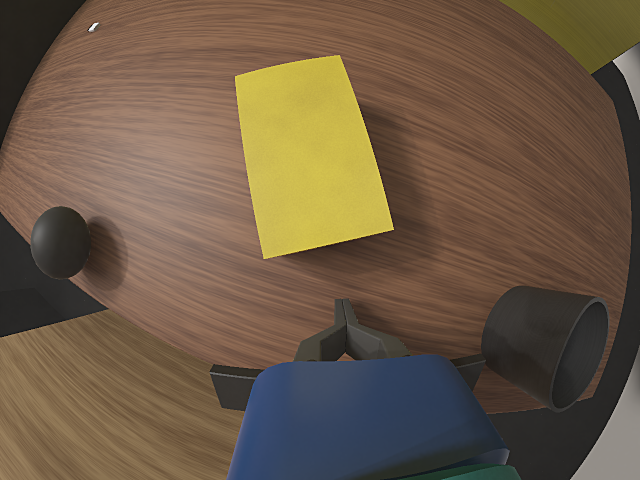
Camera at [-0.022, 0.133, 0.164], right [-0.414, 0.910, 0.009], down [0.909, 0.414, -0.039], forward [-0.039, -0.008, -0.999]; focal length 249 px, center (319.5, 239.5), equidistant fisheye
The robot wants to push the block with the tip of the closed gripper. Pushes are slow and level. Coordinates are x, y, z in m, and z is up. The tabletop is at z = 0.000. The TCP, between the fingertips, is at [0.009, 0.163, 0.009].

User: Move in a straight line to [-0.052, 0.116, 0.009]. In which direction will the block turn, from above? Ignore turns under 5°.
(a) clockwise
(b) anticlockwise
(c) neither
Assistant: c
